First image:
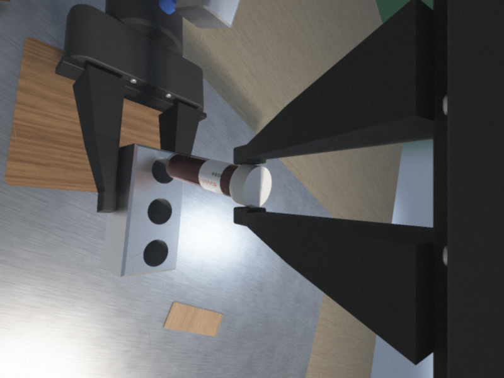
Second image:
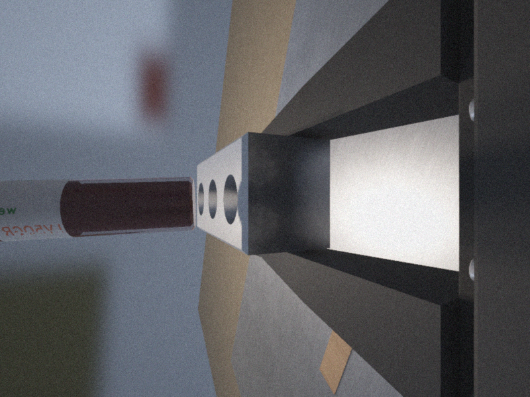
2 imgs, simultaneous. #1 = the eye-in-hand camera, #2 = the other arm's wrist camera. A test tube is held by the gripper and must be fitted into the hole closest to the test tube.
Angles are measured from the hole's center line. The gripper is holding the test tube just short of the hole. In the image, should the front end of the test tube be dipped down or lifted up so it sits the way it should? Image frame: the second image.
down

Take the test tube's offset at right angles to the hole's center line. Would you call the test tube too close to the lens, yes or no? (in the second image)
Yes

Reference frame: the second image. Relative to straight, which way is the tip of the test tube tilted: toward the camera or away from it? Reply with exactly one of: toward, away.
toward

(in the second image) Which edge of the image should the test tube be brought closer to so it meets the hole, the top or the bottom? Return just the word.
top

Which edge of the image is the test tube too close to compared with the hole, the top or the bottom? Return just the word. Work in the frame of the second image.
bottom

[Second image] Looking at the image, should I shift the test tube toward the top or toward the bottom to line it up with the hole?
Shift it toward the top of the image.
